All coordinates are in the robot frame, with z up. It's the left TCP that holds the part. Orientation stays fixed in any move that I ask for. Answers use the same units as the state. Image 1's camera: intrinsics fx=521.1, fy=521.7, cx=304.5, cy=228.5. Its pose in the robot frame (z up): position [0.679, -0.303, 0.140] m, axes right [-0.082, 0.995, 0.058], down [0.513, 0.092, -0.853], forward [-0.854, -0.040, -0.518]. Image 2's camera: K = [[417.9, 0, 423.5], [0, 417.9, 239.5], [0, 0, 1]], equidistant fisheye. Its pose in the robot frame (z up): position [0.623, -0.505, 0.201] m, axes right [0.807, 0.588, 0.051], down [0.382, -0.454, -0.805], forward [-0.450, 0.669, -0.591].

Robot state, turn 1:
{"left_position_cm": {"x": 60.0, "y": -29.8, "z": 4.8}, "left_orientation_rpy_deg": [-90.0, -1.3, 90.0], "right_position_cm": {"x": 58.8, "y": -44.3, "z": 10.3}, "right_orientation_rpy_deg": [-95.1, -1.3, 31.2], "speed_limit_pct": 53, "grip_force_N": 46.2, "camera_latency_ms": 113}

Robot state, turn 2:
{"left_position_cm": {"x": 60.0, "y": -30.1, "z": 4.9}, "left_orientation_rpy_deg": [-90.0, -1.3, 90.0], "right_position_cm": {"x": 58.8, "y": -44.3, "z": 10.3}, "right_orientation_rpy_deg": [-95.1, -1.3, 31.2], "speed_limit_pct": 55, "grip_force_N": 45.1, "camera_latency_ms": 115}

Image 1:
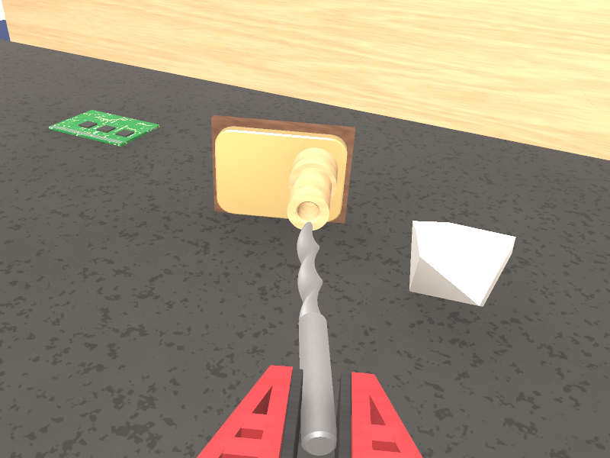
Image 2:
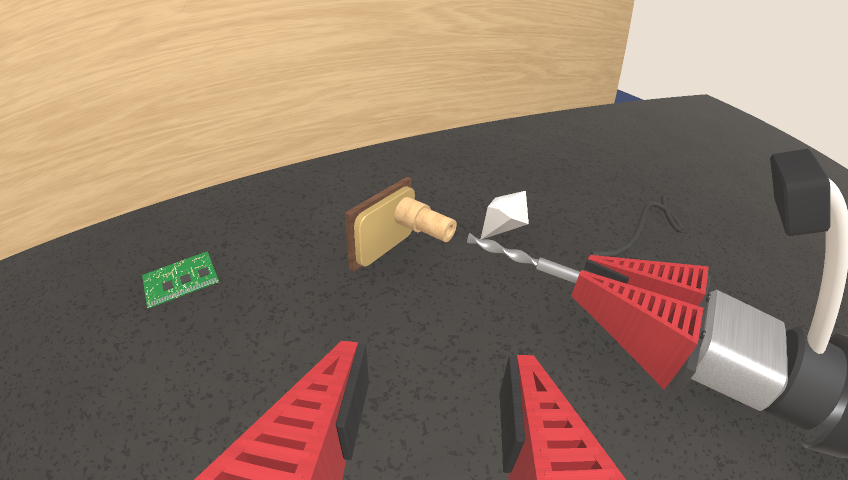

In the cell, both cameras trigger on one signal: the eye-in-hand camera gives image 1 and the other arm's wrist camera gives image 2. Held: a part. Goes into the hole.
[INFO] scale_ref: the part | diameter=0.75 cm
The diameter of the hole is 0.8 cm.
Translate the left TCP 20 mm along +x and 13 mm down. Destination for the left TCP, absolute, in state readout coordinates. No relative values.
{"x": 62.0, "y": -30.1, "z": 3.6}
